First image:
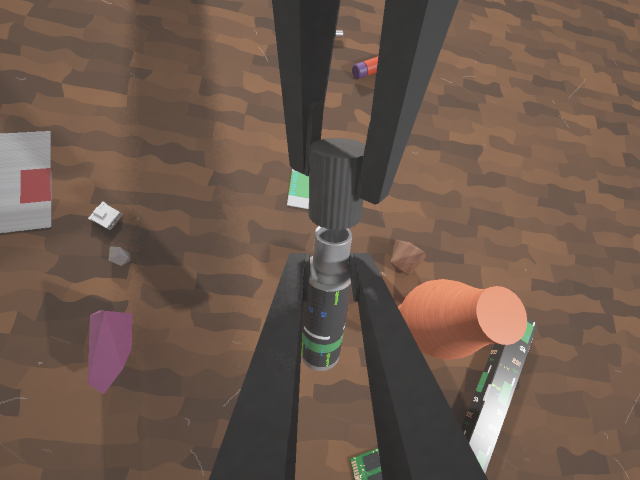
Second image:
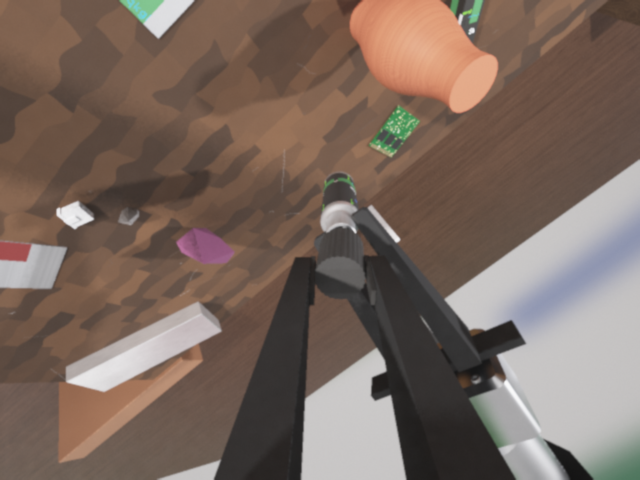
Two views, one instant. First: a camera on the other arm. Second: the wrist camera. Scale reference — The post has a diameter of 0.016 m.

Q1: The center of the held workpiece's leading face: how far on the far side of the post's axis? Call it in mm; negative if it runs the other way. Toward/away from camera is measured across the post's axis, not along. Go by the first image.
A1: -0.6

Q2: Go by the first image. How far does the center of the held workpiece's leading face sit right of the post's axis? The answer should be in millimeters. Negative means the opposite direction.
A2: -0.3

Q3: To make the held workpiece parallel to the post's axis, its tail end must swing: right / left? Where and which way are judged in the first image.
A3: Right

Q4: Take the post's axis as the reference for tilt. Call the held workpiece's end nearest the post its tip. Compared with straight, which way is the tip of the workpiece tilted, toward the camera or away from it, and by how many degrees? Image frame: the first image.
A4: Toward the camera, 2°

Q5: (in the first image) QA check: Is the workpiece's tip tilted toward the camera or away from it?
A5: The tip is tilted 2° toward the camera.
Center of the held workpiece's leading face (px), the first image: (334, 215)
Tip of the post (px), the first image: (333, 233)
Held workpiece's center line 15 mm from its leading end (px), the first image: (337, 181)
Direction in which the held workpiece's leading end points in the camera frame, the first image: [-0.03, 0.82, 0.57]
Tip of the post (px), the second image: (341, 237)
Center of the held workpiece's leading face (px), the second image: (341, 247)
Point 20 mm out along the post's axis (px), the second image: (341, 256)
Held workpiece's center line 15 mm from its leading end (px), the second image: (340, 262)
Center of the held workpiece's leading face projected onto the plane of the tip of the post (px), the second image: (341, 238)
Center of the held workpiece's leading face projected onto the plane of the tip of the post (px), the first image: (332, 234)
